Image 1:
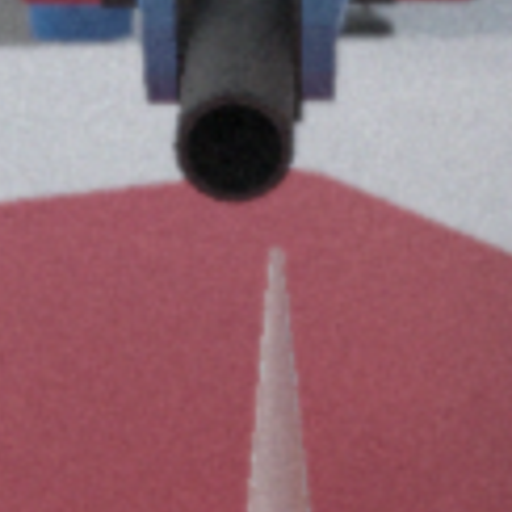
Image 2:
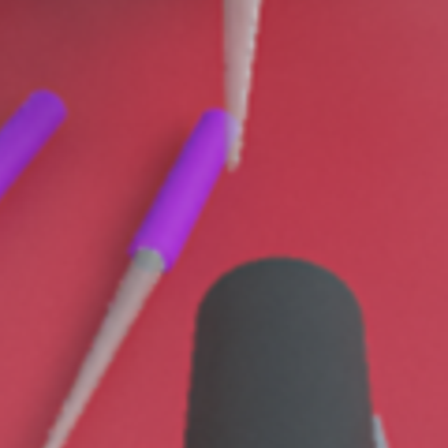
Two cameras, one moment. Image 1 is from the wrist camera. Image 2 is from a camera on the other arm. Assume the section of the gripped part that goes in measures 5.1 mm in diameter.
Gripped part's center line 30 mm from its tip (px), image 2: (239, 33)
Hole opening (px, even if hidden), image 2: (279, 325)
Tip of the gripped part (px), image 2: (231, 165)
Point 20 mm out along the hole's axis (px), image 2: (279, 191)
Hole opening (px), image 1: (234, 148)
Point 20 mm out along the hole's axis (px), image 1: (229, 229)
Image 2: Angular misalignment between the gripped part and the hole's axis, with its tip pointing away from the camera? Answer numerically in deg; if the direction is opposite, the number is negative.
0
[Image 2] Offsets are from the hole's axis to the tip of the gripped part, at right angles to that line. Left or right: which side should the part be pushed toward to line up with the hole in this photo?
right
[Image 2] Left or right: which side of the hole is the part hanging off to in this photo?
left
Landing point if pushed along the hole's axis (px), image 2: (221, 326)
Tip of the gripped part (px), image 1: (276, 252)
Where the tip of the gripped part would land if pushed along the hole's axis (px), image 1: (275, 149)
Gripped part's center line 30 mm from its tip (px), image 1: (278, 433)
